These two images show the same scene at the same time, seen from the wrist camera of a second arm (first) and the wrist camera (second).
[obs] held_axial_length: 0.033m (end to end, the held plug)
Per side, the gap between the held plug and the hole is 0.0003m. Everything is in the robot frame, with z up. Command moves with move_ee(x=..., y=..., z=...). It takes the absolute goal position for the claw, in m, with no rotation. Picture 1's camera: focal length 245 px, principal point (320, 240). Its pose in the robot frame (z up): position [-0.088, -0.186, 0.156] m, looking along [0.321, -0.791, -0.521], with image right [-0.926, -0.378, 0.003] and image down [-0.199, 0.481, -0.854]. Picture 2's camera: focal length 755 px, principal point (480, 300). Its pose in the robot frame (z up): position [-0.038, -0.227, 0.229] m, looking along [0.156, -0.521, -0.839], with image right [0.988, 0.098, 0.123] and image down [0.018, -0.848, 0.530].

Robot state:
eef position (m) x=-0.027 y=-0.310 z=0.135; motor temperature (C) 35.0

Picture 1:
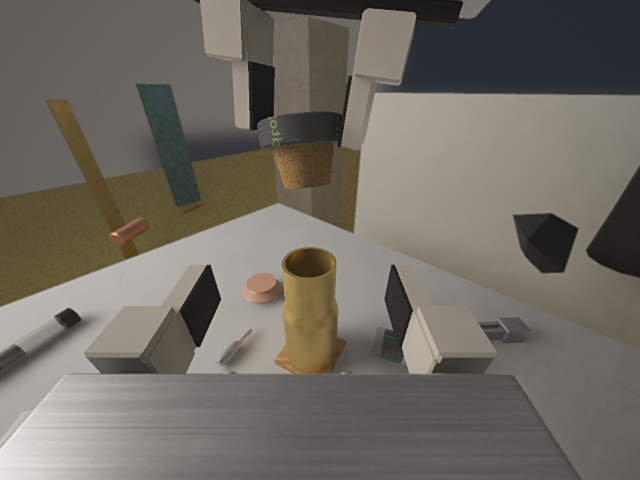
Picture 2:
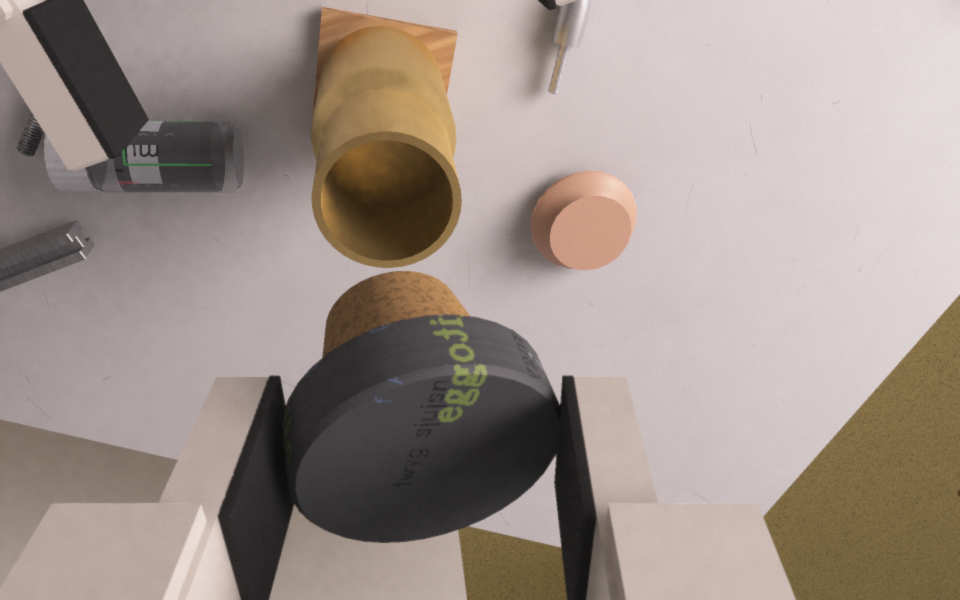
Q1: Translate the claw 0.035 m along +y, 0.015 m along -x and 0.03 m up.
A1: move_ee(x=-0.042, y=-0.275, z=0.165)
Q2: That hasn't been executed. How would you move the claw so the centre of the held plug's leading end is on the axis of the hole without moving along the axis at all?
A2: move_ee(x=-0.027, y=-0.310, z=0.135)
